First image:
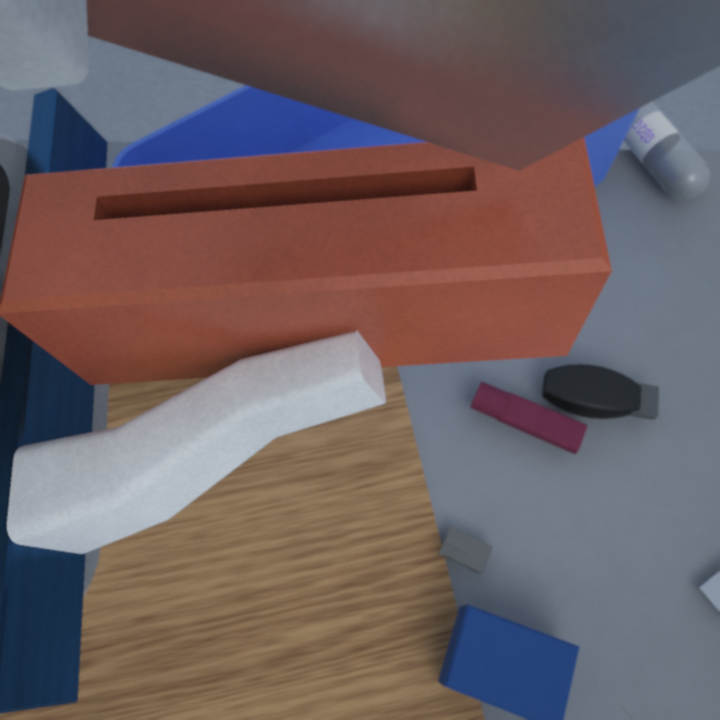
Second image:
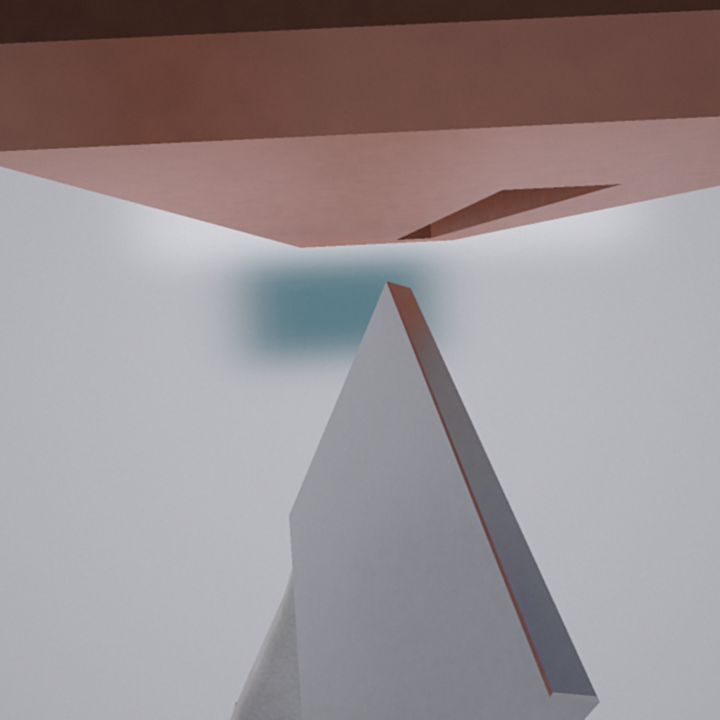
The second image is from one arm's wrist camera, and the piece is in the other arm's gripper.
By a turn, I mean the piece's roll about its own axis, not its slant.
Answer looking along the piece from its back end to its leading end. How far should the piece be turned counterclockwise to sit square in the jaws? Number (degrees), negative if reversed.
15.1
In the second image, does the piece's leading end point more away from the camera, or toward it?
toward
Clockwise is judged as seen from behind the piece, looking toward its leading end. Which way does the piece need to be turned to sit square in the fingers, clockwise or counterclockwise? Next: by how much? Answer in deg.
counterclockwise, 15.1°
